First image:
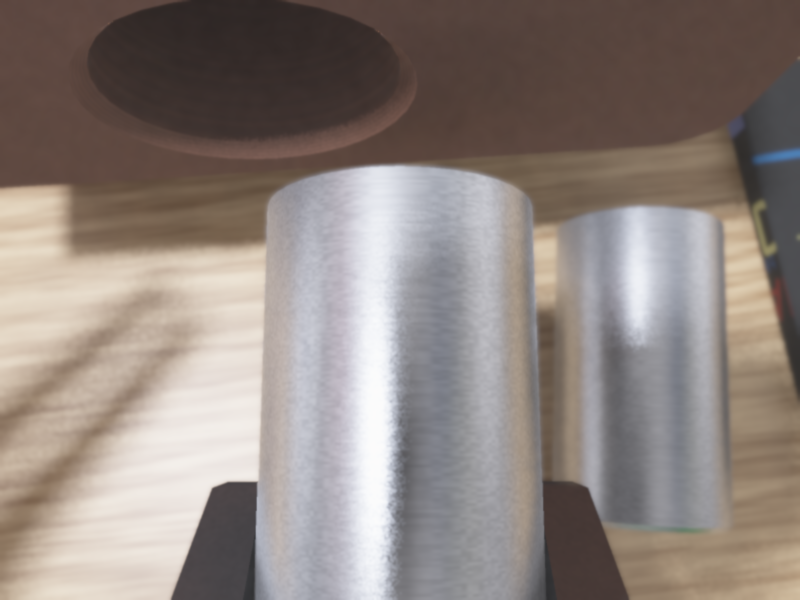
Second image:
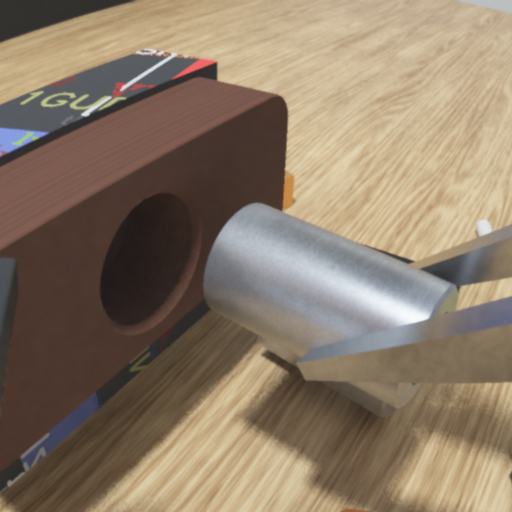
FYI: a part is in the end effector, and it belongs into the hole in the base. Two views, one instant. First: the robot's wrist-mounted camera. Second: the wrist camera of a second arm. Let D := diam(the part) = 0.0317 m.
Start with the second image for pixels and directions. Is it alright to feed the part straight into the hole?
Not yet. Swing the part's back end 3° up in the image and 3° away from the camera, pivoting on its tip. Move the part 0.0099 m down in the image and 0.0142 m toward the camera. Then push it straight in.
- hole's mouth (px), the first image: (250, 95)
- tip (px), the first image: (400, 213)
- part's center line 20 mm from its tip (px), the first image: (400, 379)
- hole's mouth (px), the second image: (155, 263)
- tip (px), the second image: (241, 258)
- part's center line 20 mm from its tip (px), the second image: (304, 288)
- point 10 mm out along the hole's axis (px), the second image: (185, 276)
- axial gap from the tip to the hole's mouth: 0.0156 m
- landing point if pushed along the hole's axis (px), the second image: (195, 240)
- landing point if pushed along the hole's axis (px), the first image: (391, 94)
